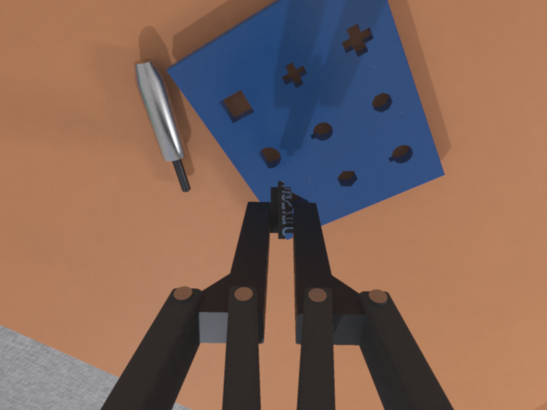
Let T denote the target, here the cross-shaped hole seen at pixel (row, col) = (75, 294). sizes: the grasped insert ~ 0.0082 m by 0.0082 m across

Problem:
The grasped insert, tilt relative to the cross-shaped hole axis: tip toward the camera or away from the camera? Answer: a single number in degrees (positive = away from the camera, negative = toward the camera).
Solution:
0

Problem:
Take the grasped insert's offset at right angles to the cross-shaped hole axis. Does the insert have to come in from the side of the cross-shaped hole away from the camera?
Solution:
Yes

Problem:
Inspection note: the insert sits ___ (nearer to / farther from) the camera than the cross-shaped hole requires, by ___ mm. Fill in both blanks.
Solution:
Farther from, 41.4 mm

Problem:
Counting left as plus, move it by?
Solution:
-6.9 mm

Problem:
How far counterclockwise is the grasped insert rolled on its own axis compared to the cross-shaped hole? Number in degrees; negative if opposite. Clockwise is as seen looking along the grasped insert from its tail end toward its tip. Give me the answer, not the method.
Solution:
-29

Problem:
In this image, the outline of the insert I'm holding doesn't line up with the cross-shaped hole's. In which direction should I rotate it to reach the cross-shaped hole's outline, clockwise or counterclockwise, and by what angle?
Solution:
Counterclockwise, 29°.
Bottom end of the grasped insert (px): [280, 189]
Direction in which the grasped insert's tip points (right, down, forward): [-0.01, -0.61, 0.79]
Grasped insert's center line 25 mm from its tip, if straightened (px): [281, 229]
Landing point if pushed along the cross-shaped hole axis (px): [280, 175]
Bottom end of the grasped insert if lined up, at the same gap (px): [295, 85]
